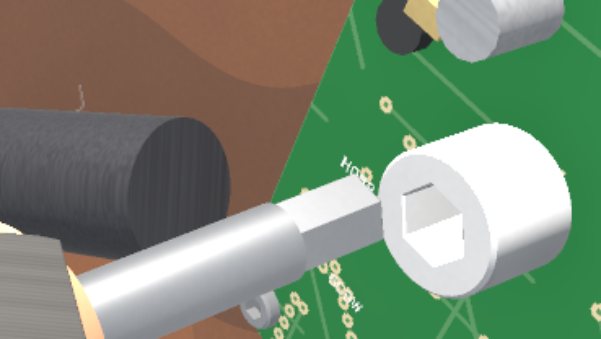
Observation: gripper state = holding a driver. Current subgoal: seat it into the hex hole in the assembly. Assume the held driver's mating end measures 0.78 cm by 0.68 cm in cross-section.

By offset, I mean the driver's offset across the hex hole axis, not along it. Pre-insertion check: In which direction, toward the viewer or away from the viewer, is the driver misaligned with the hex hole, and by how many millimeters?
Away from the viewer, 2.2 mm
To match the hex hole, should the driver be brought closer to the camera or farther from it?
Closer
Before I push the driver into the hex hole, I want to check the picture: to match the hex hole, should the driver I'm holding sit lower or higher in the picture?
lower
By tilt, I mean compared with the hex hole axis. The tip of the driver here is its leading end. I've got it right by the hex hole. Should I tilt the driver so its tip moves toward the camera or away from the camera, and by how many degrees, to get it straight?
Tip away from the camera, 3.0°
